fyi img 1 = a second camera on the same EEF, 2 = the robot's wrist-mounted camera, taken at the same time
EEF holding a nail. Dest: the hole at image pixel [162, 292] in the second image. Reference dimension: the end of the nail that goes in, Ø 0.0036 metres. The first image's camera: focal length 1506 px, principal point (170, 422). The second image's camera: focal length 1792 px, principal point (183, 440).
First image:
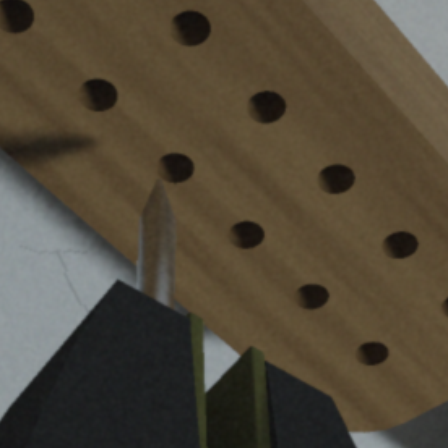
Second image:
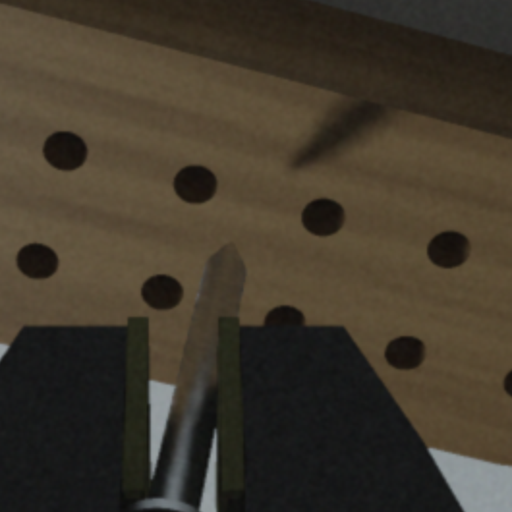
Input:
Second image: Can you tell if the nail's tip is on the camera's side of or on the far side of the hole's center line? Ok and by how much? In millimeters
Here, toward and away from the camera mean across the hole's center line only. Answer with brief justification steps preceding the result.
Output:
The second image: tip at (231, 244), hole at (162, 292)
The first image: tip at (158, 180), hole at (266, 107)
Let g be the gap along the axis, d the offset away from the second image's camera, and s the offset to the right in the second image
s ≈ 5.7 mm
In the second image it looks -4.7 mm out along the axis: 0.55 g + 0.84 d - 0.03 s = -4.7
In the first image it looks 6.2 mm out along the axis: 0.59 g - 0.58 d - 0.56 s = 6.2
Solving: g = 6.5 mm, d = -9.6 mm
=> camera's side, 9.6 mm
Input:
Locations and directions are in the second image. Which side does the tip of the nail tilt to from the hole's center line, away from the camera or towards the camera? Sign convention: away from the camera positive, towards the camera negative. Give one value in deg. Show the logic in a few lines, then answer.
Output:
If it were straight, the nail would be seen about 32° from end-on
It's seen about 25° from end-on
Its back end leans 32 - 25 = 7° towards the camera, so its tip points away from the camera
=> 7
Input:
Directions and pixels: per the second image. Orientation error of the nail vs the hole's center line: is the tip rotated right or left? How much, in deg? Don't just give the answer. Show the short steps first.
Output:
Tip at (231, 244)
30 mm back along its center line: (191, 422)
If it were straight, that would be at (219, 462)
The difference has a component of 31.2 px left
At about 13.96 px/mm, that's 31.2 / 13.96 = 2.2 mm
Its back end leans asin(2.2 / 30) = 4° that way, so its tip points right
=> right, 4 deg
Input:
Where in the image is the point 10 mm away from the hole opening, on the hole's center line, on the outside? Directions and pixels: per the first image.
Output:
(270, 171)
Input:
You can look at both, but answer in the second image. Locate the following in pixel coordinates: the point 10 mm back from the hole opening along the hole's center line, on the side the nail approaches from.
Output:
(155, 355)
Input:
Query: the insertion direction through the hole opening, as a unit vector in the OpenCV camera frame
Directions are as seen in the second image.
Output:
[0.05, -0.61, 0.79]
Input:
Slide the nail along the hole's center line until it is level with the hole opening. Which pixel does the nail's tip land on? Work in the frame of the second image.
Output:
(233, 205)
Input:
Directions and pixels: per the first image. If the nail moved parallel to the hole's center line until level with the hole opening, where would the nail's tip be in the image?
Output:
(159, 140)
